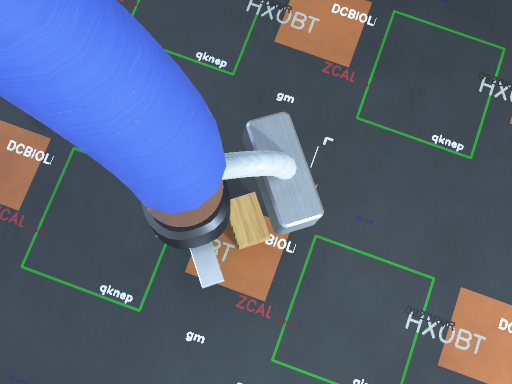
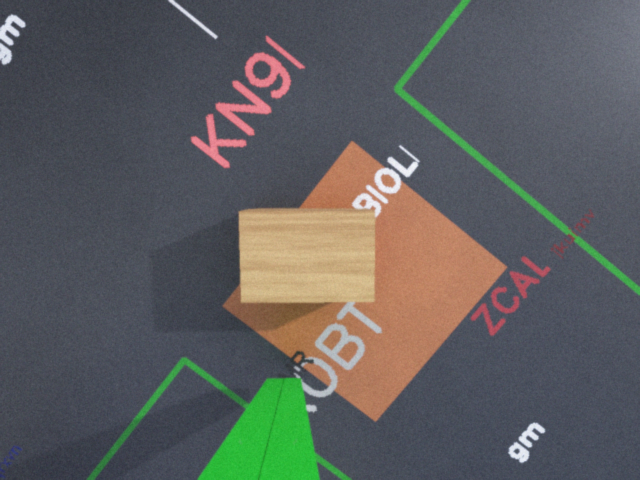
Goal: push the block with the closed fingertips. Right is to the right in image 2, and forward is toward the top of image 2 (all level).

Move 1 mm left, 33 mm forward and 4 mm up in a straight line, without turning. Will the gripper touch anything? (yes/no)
yes
